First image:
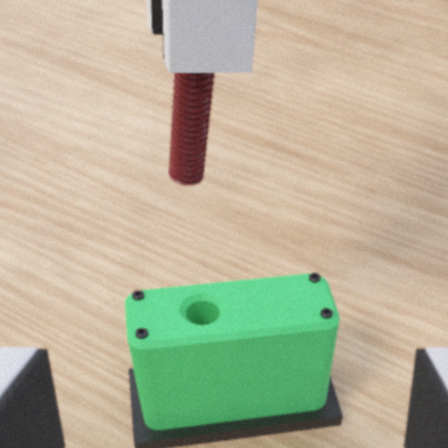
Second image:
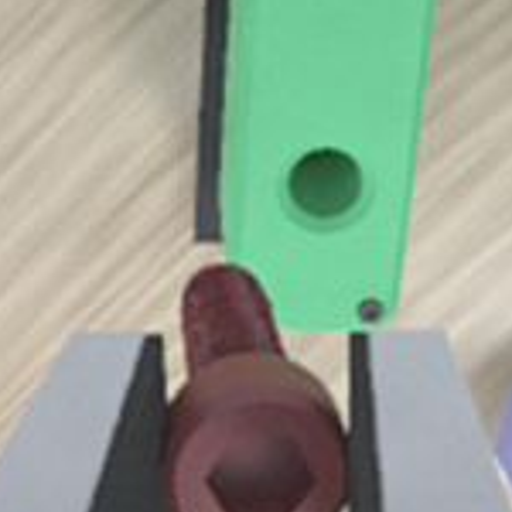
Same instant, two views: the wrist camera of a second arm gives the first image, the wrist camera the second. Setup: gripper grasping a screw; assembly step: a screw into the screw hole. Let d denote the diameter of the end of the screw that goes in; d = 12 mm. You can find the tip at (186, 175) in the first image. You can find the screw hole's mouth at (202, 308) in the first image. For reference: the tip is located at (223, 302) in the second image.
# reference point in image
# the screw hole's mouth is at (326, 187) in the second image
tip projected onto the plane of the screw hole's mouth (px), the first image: (193, 275)
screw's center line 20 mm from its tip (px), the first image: (190, 117)
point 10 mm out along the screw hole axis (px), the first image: (201, 288)

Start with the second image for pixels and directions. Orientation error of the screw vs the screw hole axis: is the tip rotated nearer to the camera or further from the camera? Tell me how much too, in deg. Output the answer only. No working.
7.6 degrees further
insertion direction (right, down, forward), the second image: [-0.10, -0.57, 0.82]
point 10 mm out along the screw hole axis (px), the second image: (333, 209)

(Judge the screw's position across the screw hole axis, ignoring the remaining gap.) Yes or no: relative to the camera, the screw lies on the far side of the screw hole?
No

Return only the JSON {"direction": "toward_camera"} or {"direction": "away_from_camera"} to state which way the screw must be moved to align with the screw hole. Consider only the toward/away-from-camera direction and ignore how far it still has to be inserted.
{"direction": "away_from_camera"}
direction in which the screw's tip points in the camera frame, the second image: [-0.14, -0.44, 0.88]
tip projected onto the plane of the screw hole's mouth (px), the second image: (215, 189)

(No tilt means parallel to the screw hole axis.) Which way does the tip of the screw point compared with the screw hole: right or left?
Left
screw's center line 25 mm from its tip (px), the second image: (237, 370)

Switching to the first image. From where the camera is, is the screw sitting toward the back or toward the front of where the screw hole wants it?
back
